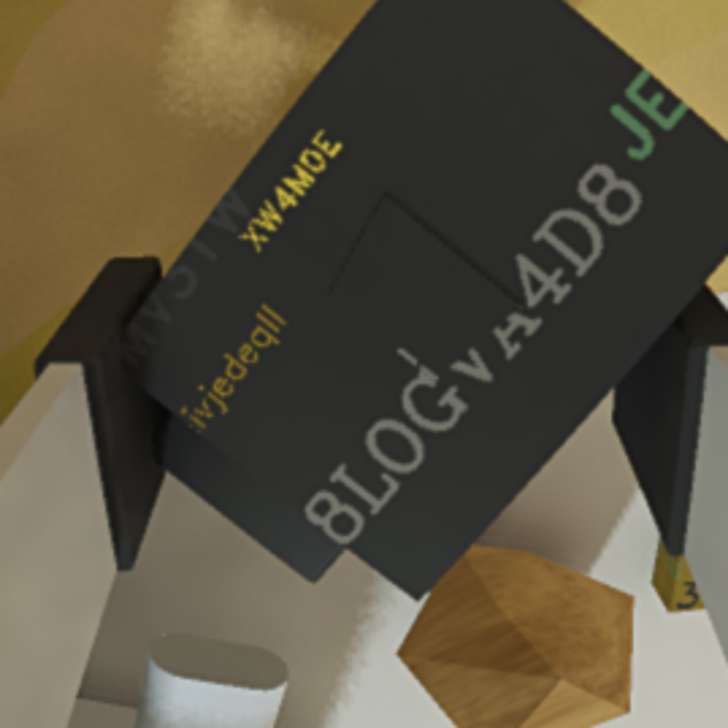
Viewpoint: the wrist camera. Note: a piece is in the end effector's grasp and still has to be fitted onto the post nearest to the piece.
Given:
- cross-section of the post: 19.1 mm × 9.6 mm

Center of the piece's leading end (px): (242, 495)
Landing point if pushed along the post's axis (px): (202, 655)
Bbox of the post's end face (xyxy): [150, 633, 288, 690]
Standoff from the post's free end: 25.8 mm
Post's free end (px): (219, 661)

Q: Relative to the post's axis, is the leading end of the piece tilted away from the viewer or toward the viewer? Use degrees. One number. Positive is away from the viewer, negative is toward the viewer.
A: -3.5
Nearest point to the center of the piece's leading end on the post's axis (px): (260, 502)

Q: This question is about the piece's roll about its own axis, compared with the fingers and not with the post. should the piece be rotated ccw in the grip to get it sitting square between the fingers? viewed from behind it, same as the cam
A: yes

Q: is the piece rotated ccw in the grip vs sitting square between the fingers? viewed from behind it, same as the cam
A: no
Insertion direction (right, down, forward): [-0.28, 0.89, 0.36]
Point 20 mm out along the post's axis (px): (250, 540)

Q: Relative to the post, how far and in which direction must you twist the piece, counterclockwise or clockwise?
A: Twist it 16.0° counterclockwise.

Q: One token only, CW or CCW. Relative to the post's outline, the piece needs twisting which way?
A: CCW
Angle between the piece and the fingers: 94.7 deg
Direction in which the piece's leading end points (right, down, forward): [-0.62, 0.74, 0.24]
